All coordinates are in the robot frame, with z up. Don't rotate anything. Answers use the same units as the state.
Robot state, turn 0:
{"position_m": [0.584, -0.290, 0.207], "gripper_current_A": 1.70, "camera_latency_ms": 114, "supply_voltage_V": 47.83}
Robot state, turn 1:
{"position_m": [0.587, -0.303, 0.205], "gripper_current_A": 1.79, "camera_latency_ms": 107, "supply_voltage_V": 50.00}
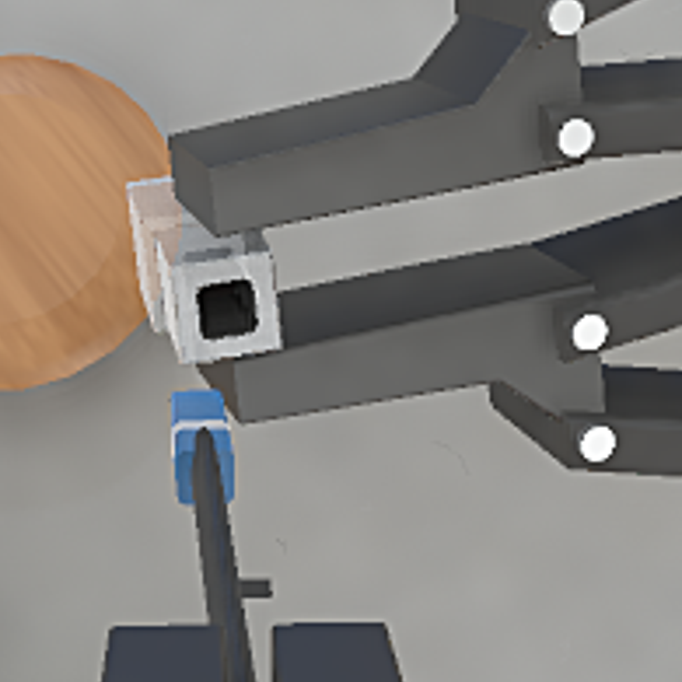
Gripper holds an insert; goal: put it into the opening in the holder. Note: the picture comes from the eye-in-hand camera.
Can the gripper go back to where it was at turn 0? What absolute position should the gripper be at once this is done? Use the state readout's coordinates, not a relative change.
[0.584, -0.290, 0.207]
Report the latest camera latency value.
107 ms
